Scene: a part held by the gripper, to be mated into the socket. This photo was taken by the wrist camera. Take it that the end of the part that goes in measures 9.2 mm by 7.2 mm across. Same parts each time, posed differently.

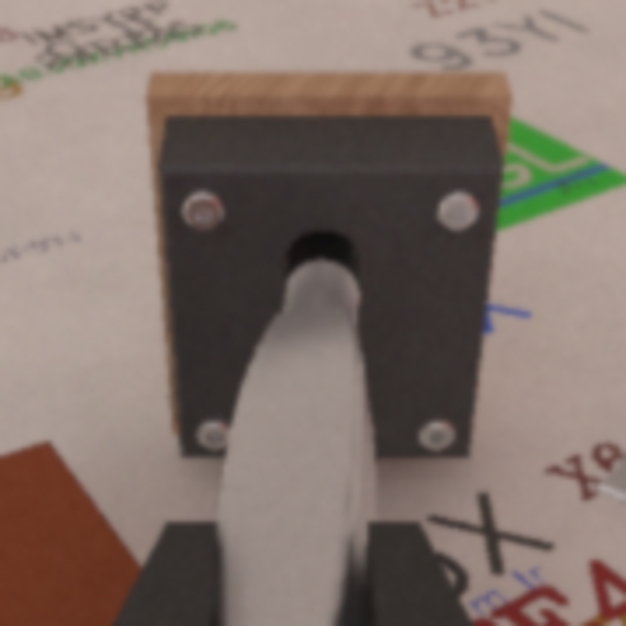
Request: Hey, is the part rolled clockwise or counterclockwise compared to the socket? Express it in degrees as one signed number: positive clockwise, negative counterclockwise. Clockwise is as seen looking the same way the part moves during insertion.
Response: -9
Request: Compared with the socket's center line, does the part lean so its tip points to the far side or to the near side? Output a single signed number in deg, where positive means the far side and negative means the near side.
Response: 3
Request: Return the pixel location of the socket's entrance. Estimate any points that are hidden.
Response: [321, 265]
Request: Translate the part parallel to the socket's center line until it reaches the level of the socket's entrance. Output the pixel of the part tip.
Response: [321, 265]
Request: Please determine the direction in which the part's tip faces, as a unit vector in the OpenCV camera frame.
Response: [0.06, -0.65, 0.75]

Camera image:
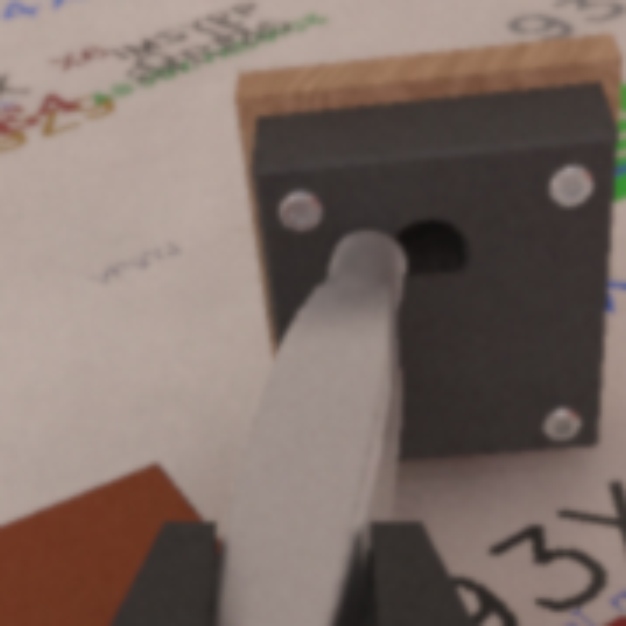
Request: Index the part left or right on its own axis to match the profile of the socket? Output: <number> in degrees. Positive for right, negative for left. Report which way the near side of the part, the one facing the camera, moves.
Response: 0
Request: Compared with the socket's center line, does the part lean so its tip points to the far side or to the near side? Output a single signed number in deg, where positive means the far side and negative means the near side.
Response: 0
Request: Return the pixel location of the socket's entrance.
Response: [428, 256]
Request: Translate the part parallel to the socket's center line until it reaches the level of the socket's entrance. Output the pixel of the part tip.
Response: [369, 259]
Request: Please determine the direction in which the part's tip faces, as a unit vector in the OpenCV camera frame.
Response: [0.16, -0.70, 0.69]

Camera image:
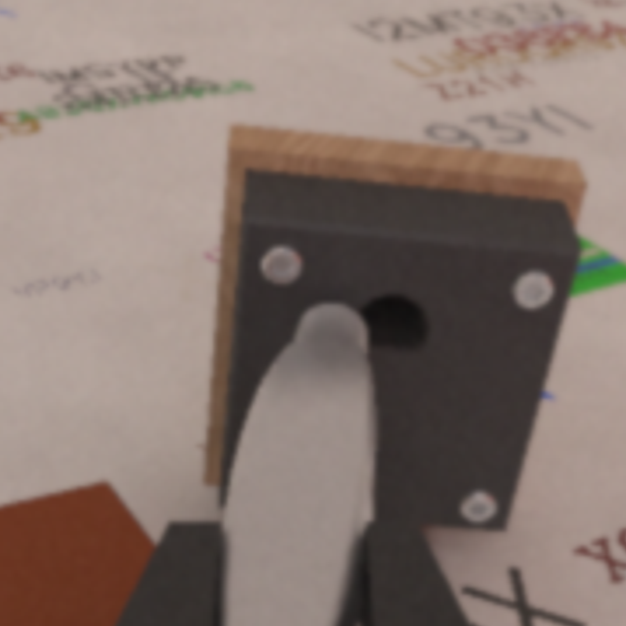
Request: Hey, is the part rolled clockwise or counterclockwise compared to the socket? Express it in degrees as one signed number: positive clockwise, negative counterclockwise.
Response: -6
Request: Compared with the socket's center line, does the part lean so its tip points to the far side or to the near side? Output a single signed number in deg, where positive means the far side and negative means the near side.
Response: 7
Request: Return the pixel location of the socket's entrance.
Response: [390, 329]
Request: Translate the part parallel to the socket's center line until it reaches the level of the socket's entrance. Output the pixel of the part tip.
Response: [331, 328]
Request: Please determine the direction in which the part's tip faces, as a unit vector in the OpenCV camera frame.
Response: [0.09, -0.57, 0.82]

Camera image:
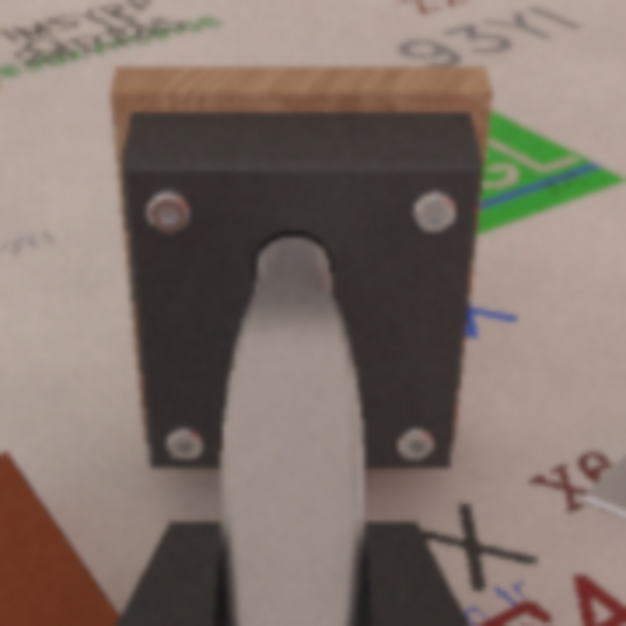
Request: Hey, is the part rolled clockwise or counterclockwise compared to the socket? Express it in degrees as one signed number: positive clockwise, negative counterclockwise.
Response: 0
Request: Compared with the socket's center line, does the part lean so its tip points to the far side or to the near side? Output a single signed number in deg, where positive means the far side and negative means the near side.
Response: 0
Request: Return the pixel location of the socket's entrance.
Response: [293, 268]
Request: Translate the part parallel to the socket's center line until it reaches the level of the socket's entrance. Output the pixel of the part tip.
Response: [293, 268]
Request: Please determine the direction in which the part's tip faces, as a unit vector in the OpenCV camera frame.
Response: [0.00, -0.70, 0.72]

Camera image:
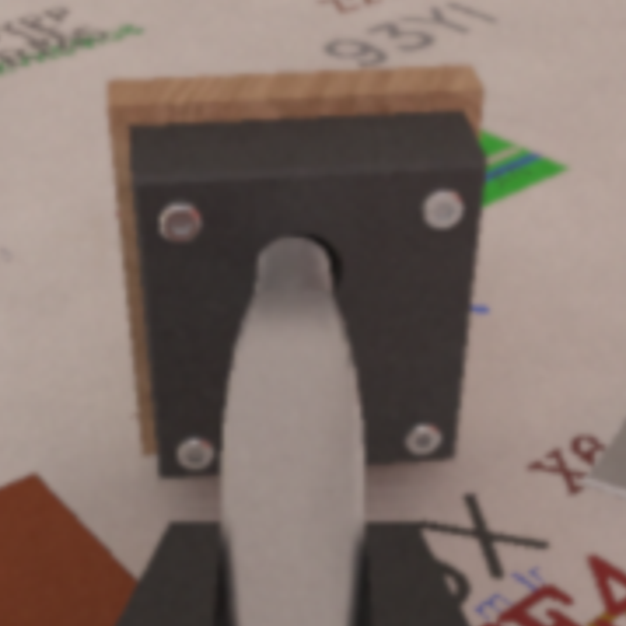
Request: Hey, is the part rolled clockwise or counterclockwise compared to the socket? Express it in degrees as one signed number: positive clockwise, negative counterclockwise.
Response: 0
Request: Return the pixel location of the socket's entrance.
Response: [303, 272]
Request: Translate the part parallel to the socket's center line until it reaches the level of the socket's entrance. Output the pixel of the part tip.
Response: [292, 266]
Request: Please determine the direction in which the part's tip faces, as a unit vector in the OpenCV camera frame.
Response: [0.00, -0.70, 0.72]

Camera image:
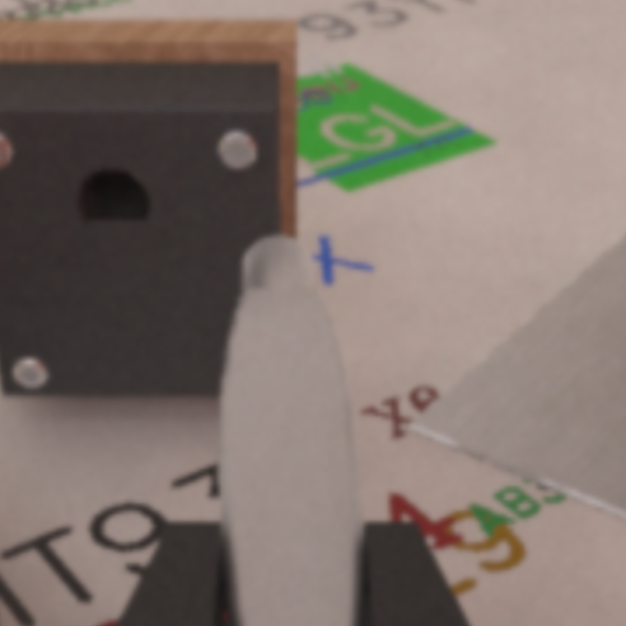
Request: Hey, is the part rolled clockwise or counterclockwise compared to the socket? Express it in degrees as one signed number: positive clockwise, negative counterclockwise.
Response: 0
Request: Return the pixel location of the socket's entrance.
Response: [114, 203]
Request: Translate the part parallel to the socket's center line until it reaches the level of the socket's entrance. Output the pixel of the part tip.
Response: [279, 197]
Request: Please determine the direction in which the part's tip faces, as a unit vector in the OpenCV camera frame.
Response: [-0.03, -0.70, 0.71]
